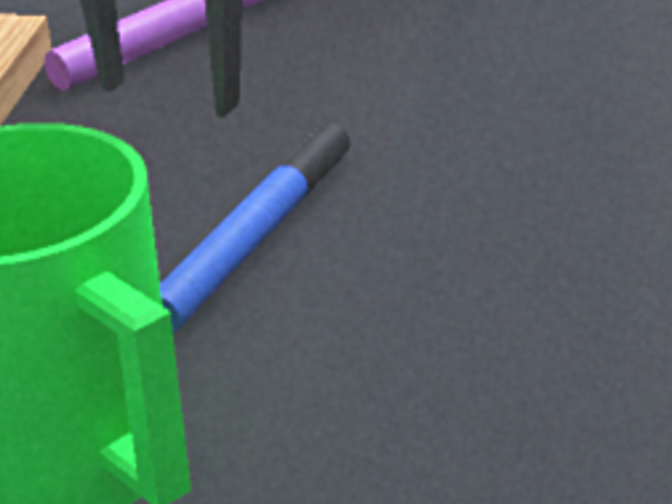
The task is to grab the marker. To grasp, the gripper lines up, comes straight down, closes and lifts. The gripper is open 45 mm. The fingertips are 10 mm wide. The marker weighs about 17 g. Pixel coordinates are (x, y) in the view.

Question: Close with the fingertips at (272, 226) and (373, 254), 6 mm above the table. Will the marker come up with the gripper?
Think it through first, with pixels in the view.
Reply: Way in: a finger hits the marker at (262, 212).
Answer: No.
